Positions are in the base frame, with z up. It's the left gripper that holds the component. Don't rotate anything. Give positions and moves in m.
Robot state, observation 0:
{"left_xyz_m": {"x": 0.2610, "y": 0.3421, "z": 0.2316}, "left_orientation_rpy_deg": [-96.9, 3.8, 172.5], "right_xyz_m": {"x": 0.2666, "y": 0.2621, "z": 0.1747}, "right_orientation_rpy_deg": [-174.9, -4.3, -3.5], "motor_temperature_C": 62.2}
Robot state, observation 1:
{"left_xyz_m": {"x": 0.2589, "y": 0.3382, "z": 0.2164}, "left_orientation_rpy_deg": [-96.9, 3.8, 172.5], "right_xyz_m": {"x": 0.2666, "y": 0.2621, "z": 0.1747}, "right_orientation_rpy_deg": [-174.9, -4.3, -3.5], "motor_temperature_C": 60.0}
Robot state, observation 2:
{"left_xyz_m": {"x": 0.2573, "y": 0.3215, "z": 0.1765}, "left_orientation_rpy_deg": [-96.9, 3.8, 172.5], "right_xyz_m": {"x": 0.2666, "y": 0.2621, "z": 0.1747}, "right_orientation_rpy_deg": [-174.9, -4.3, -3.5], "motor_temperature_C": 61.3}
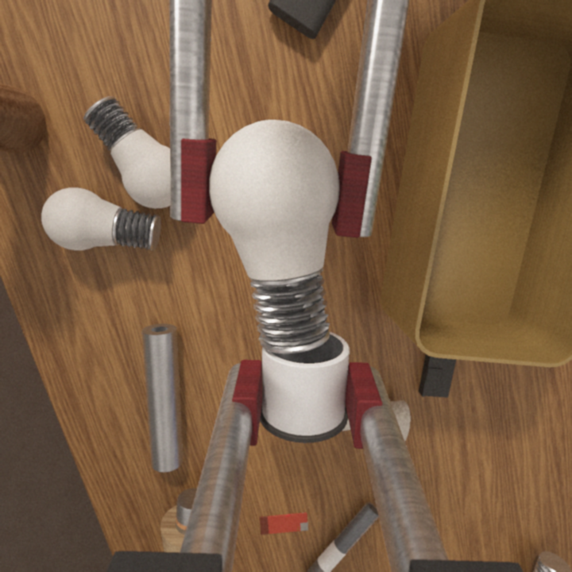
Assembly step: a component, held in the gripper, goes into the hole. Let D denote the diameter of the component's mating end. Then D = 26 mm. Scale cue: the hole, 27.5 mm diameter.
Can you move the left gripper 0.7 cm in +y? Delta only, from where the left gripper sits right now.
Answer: {"x": 0.0000, "y": 0.0070, "z": 0.0000}
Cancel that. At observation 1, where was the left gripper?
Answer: {"x": 0.2589, "y": 0.3382, "z": 0.2164}
